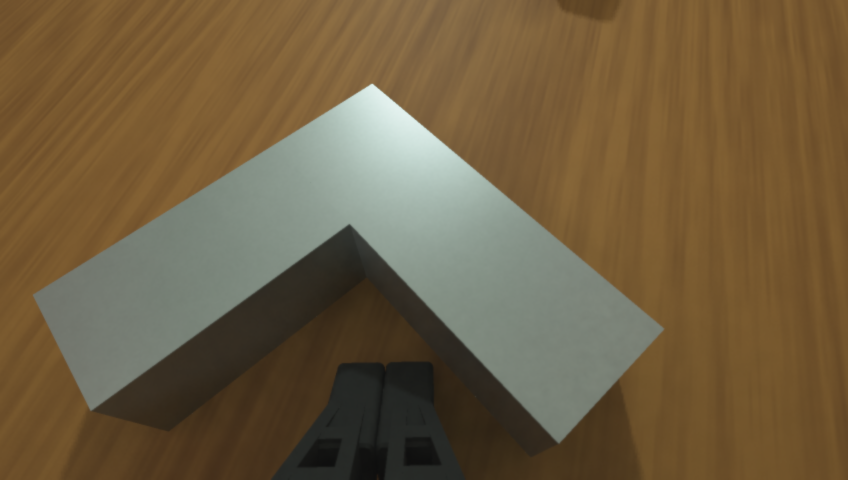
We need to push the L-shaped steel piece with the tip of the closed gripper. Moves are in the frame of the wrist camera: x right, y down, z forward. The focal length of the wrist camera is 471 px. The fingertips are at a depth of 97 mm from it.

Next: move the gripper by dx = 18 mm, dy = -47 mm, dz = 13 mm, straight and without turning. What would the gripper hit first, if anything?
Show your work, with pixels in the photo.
Path of the gripper's tip: (386, 379) to (466, 160)
Height above the table: 5 mm to 16 mm
After 4 mm, a finger hits the L-shaped steel piece at (438, 342).
Answer: The L-shaped steel piece
